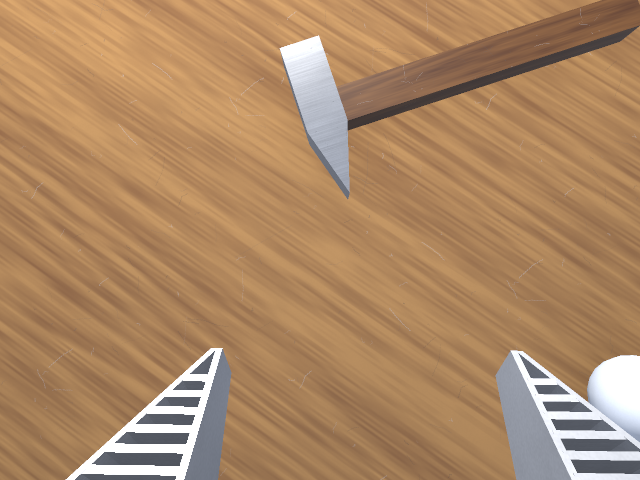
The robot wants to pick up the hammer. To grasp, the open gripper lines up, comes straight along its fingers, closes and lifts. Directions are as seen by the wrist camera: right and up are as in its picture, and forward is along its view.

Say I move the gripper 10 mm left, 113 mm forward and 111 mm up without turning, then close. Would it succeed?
Yes
